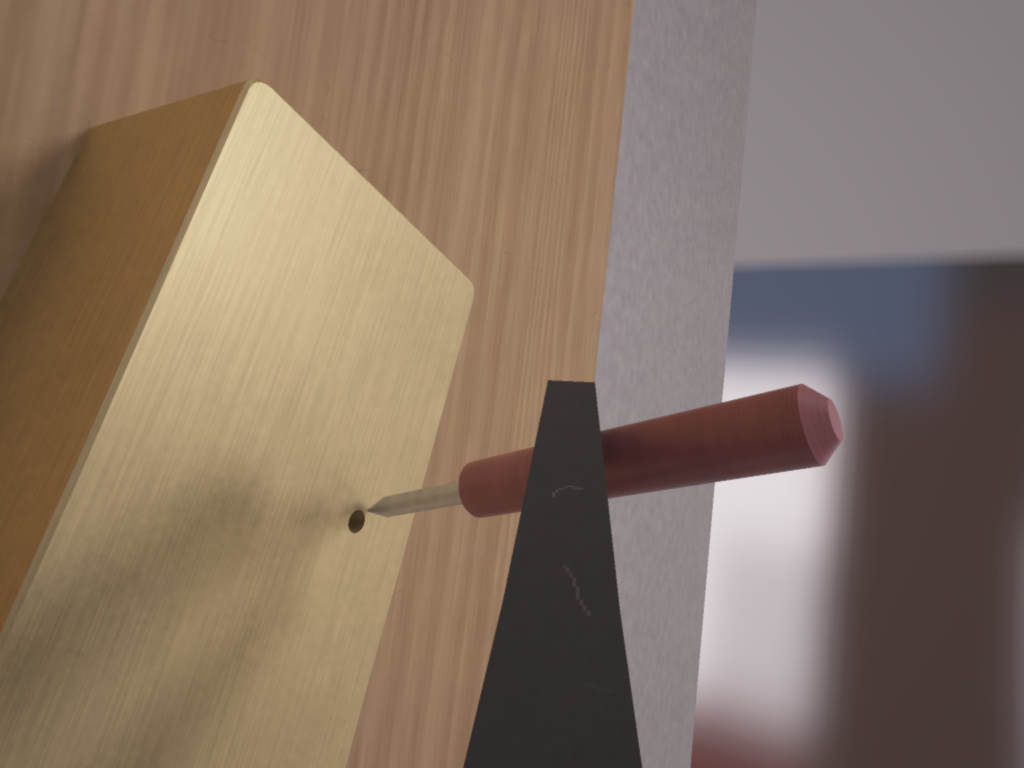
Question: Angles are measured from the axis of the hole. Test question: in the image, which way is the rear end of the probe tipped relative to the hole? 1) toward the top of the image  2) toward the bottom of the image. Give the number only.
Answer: 1
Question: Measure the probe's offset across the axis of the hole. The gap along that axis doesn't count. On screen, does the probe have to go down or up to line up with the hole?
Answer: Down
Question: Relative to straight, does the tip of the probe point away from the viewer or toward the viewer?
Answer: away
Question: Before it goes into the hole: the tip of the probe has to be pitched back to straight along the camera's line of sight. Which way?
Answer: Toward the lens
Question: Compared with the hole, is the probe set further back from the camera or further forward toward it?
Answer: Further back
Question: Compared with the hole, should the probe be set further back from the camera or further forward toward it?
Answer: Further forward
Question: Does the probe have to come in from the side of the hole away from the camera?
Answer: Yes
